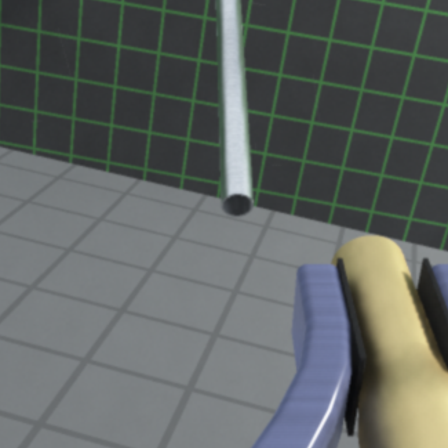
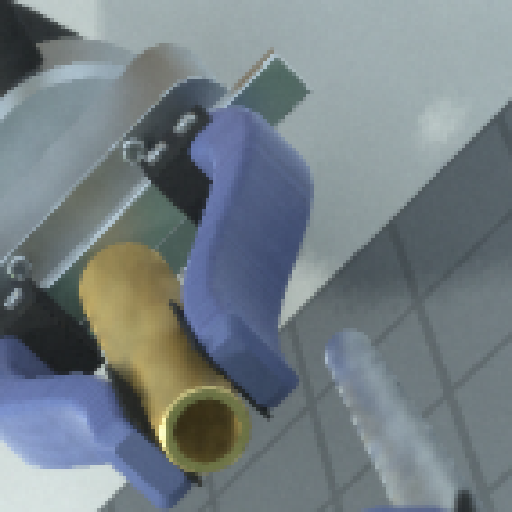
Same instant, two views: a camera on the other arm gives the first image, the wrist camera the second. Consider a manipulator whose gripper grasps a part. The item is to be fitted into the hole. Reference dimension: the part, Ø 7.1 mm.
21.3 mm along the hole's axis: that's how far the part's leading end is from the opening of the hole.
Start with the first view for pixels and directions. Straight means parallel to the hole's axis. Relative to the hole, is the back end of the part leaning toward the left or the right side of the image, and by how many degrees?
Toward the right side, 4 degrees
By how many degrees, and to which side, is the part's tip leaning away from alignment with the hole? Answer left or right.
4 degrees, left
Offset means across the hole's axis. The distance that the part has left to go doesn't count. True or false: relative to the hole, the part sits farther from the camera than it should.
False
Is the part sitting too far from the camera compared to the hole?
No
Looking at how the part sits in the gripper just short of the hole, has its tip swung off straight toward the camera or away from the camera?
Its tip has swung 13° away from the camera.
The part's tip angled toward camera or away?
away
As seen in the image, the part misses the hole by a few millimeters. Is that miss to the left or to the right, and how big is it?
To the left, 23.5 mm
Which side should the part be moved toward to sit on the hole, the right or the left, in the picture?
right
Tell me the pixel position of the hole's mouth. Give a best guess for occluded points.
(366, 265)
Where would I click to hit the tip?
(237, 205)
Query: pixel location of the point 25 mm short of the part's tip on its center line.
(234, 131)
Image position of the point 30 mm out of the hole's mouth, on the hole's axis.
(342, 188)
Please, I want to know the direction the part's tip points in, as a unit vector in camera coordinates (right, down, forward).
[0.01, 0.77, -0.63]
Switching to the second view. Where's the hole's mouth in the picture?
(206, 431)
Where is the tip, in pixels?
(349, 354)
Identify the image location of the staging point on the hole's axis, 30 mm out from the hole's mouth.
(243, 497)
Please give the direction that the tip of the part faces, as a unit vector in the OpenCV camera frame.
[0.09, -0.24, 0.97]
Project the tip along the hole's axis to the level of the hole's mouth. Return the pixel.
(315, 315)
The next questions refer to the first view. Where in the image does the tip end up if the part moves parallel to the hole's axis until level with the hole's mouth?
(242, 262)
